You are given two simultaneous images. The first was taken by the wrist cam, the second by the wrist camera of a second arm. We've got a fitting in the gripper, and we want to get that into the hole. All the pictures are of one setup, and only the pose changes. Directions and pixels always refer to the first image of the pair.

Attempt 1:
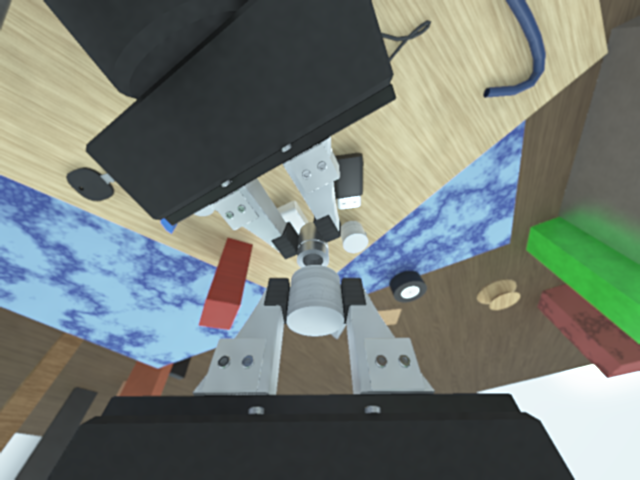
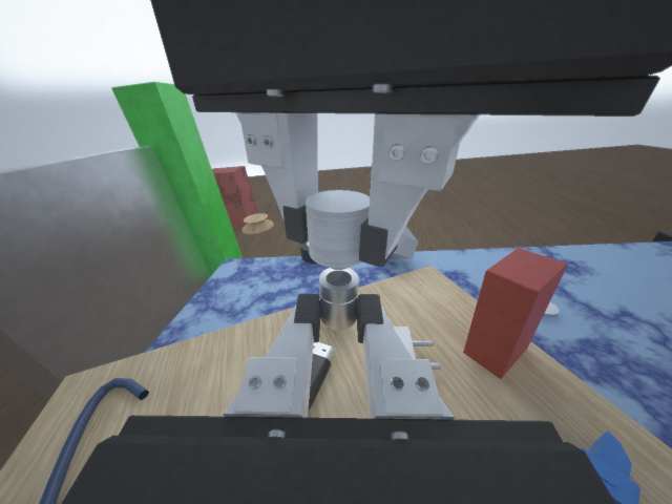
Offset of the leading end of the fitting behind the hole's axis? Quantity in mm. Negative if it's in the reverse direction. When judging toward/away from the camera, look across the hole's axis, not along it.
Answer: 2.3
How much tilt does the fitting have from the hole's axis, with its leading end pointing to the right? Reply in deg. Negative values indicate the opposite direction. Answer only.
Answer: -0.1
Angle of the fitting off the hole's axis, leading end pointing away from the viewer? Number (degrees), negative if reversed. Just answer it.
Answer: 0.3
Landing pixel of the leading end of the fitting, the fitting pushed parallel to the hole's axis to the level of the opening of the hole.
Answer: [315, 263]

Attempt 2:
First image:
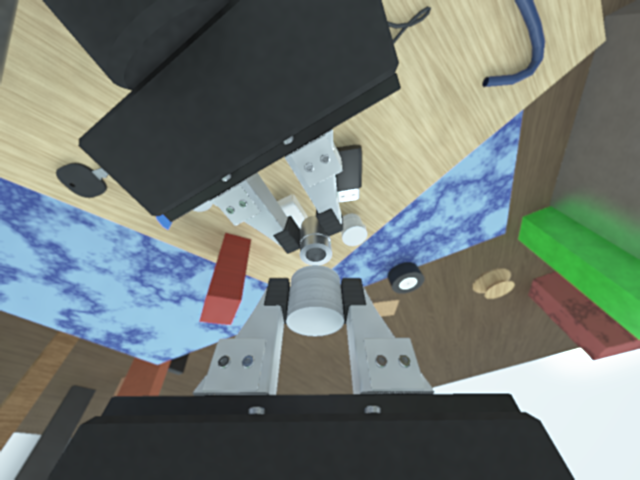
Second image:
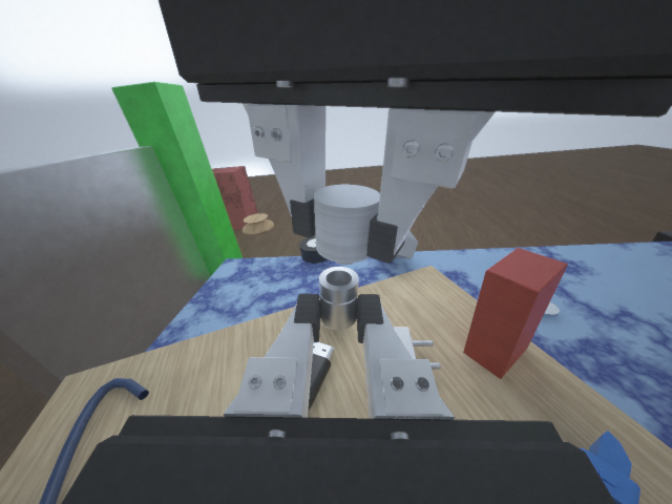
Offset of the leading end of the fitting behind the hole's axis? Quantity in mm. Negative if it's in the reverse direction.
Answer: 4.7
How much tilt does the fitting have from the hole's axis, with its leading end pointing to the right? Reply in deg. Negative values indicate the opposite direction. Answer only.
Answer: 1.7
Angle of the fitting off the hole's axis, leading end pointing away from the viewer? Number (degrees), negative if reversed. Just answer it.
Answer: 1.5
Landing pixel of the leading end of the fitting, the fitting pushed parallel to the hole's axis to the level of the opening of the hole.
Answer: [315, 260]

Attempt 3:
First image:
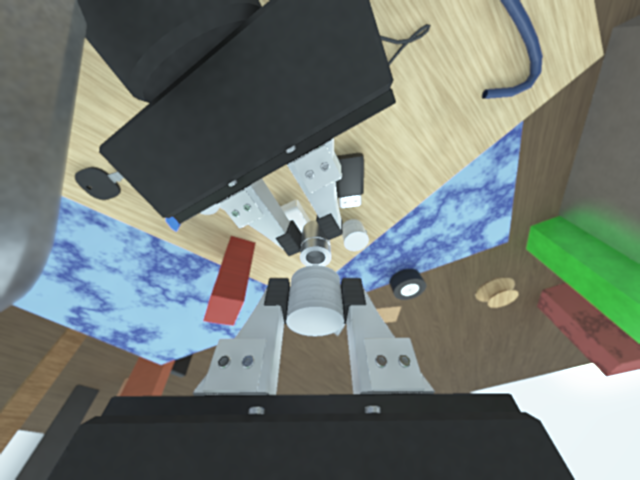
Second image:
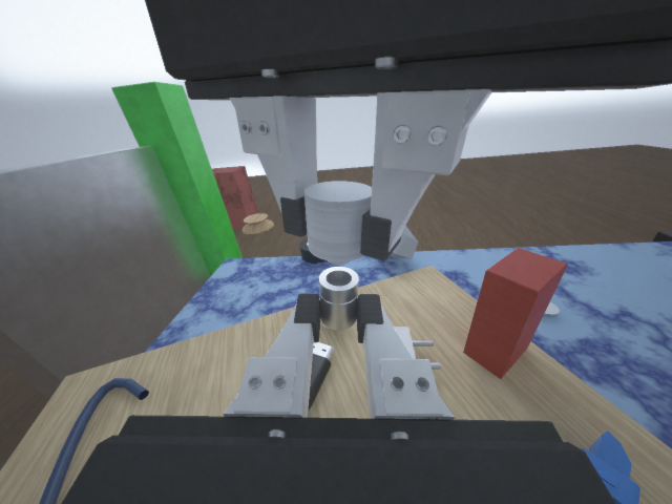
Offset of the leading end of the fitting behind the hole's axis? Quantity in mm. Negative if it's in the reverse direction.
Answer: 0.0
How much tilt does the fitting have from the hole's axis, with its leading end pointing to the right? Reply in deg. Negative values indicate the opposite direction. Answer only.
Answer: 0.0
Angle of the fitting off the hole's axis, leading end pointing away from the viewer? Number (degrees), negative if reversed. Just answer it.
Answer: 0.0
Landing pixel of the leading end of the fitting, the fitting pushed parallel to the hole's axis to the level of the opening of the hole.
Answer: [315, 257]

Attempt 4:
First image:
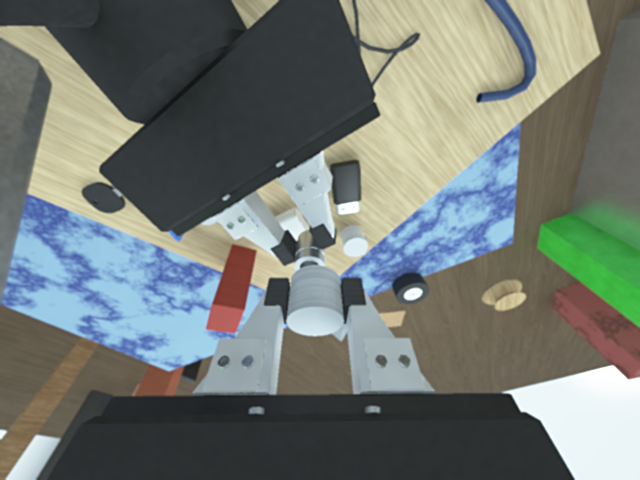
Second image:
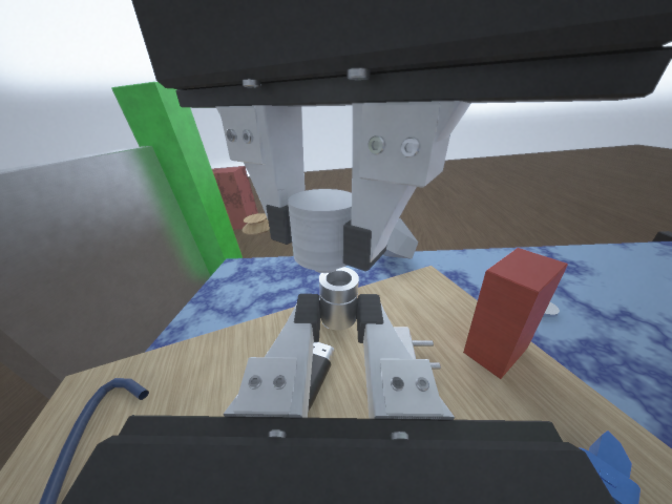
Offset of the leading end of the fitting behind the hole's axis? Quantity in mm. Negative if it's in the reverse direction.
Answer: -5.2
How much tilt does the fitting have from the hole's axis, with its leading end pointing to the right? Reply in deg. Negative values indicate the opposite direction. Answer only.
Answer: -0.4
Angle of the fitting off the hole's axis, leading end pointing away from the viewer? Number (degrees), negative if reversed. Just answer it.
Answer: -0.8
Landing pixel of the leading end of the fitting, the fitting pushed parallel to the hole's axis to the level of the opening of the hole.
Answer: [315, 261]

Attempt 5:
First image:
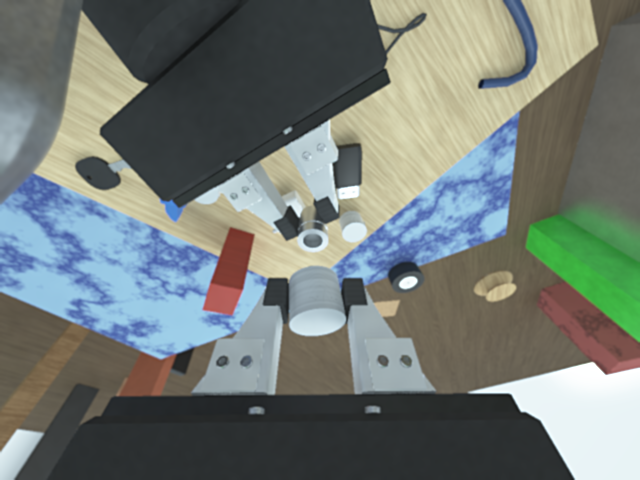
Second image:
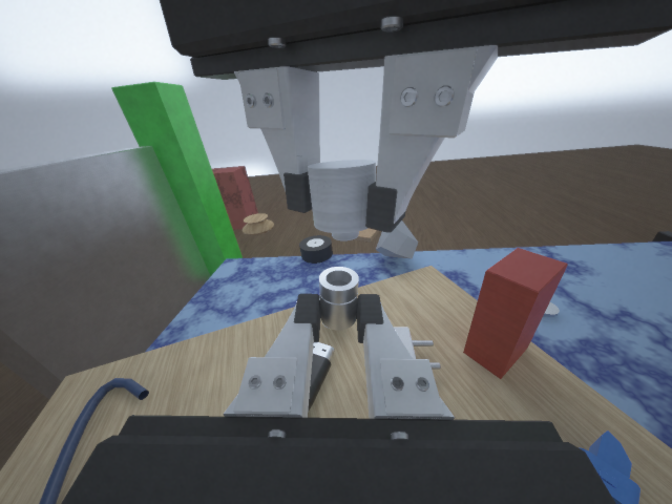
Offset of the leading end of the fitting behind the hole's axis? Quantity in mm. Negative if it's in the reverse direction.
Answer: 5.4
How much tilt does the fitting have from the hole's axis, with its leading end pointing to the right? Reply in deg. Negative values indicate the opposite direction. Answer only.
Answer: -5.8
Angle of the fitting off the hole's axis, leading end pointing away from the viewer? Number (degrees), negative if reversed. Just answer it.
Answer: -2.1
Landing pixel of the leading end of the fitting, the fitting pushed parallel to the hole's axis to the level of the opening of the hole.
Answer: [312, 247]
